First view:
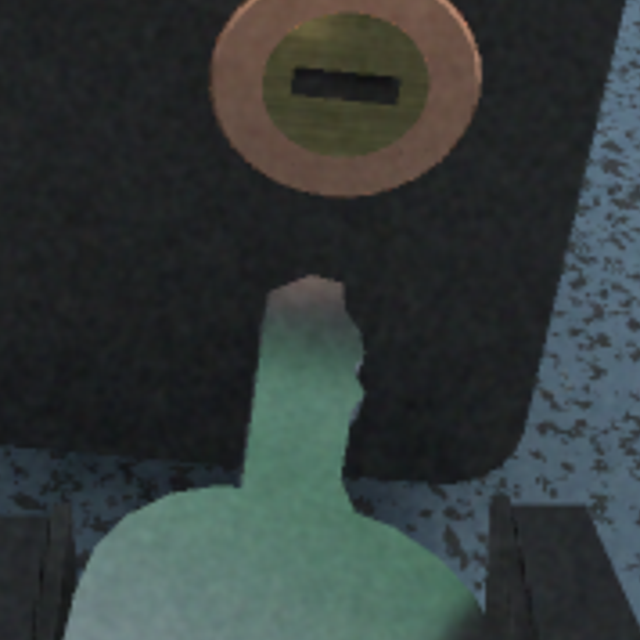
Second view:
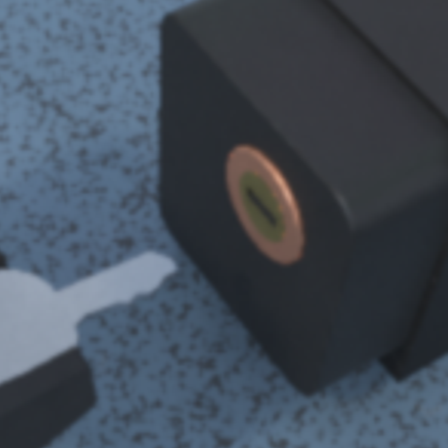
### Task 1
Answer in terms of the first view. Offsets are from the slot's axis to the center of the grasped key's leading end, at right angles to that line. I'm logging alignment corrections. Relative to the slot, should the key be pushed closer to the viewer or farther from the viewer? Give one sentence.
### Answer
It should be pushed closer to the viewer.
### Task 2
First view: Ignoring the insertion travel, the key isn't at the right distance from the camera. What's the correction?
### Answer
Bring it closer to the camera.
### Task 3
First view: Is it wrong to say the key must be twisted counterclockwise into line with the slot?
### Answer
No
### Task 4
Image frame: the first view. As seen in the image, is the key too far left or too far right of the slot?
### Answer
Too far left
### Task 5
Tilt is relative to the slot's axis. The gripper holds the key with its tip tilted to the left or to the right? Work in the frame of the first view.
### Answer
The tip is tilted to the right.
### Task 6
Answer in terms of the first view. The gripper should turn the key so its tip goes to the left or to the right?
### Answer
So the tip goes to the left.
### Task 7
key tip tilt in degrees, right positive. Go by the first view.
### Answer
6
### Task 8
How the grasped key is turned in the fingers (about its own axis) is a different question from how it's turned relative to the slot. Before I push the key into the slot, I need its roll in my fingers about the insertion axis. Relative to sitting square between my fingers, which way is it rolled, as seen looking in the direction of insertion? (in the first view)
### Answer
Clockwise
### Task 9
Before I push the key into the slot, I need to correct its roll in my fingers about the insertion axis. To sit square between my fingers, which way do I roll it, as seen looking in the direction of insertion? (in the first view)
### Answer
Counterclockwise
